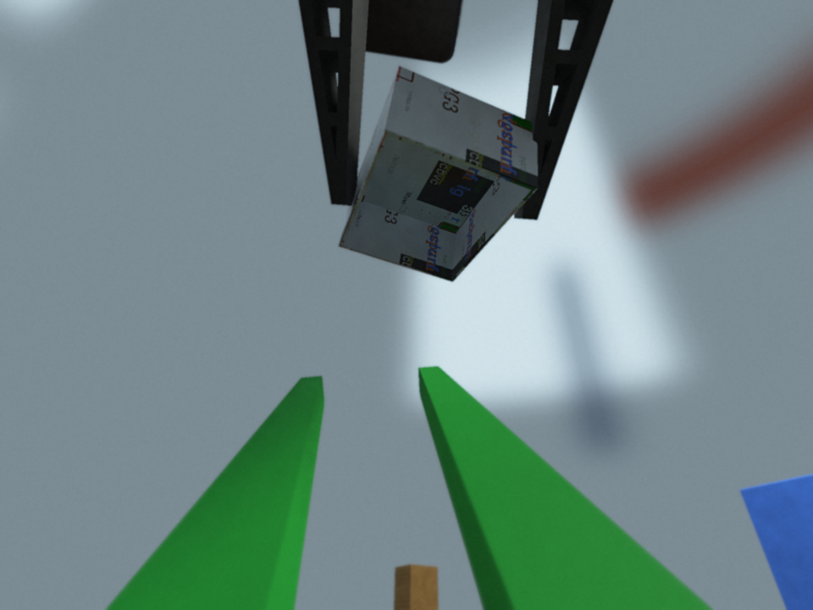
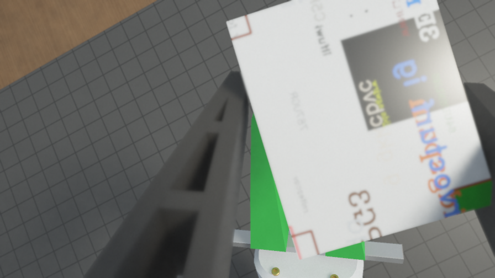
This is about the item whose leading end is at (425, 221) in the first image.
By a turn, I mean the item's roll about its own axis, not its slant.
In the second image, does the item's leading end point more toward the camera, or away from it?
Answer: Away
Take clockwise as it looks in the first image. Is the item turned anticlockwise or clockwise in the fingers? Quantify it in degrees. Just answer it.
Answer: Clockwise, 20 deg
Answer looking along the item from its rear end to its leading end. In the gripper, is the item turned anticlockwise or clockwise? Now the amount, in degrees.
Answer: Anticlockwise, 20 deg
